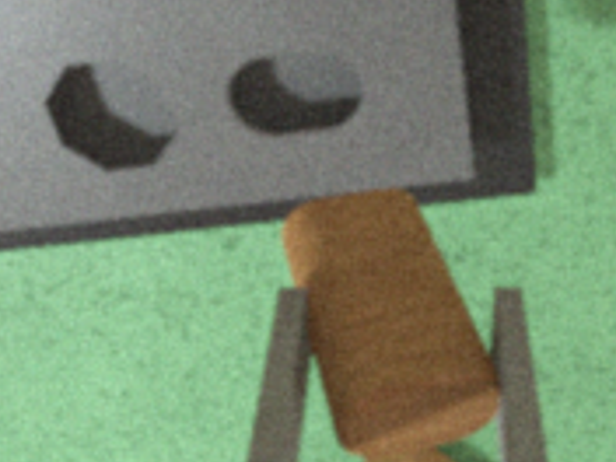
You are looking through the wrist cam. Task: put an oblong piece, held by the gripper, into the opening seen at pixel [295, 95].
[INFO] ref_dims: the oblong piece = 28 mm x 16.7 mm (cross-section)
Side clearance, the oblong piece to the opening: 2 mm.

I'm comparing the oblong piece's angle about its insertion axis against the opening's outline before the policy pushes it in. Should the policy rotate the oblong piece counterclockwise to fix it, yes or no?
Yes.

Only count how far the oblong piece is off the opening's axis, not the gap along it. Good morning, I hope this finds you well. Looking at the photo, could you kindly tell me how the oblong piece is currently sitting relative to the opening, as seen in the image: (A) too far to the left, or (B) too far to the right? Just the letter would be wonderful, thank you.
B

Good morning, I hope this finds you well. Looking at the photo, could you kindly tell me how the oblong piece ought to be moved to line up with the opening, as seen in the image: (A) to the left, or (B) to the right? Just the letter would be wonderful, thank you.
A

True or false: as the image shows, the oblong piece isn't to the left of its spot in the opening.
True

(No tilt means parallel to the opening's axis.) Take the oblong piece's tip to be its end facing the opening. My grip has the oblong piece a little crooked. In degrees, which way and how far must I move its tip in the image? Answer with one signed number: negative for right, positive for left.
-17°

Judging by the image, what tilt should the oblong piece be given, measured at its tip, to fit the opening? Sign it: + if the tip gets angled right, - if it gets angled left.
17°

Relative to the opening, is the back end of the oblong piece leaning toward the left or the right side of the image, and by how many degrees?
Toward the right side, 17 degrees
